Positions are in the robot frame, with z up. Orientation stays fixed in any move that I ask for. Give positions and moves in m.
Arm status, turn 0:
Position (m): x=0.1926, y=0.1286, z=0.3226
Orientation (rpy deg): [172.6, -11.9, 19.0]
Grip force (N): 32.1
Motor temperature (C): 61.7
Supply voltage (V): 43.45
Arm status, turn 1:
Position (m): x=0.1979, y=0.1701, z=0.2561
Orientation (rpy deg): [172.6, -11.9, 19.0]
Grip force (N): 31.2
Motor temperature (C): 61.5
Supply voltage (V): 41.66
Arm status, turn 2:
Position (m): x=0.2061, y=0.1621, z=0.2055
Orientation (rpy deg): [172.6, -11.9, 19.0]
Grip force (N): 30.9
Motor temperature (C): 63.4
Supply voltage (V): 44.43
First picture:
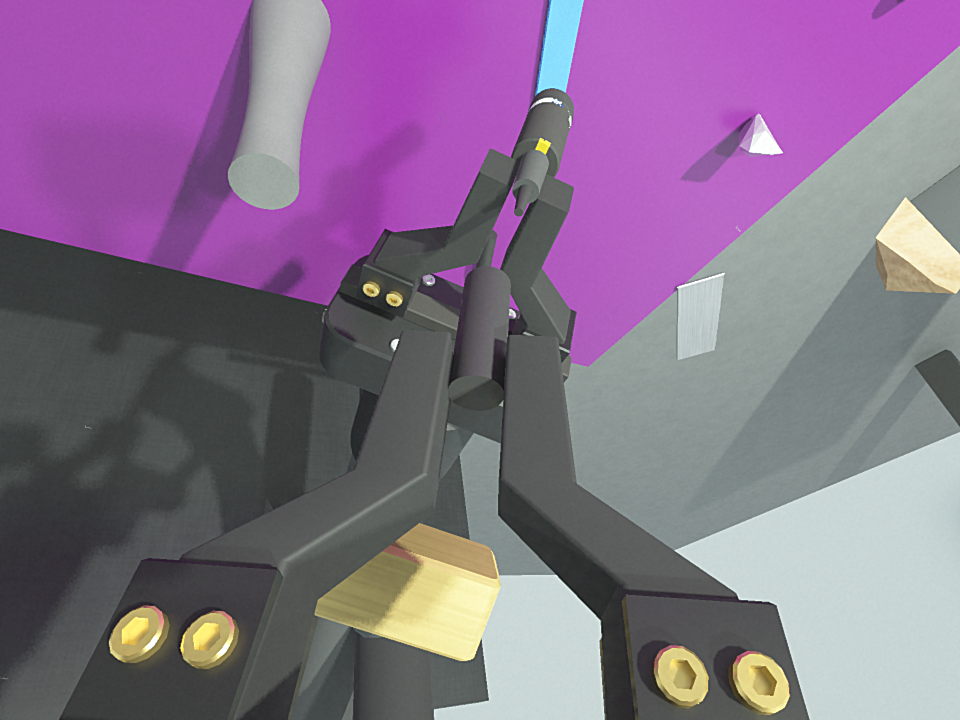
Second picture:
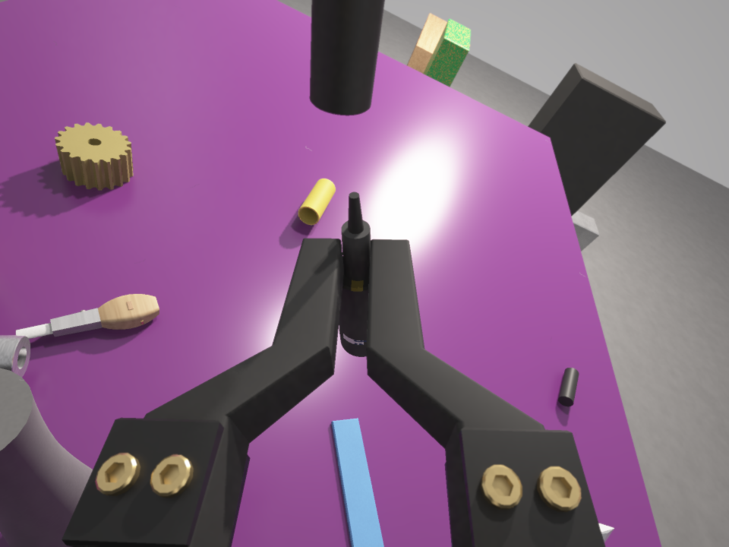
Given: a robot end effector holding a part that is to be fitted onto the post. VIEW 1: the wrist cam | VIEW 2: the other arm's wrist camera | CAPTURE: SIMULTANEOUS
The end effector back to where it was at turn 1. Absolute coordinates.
x=0.1979, y=0.1701, z=0.2561
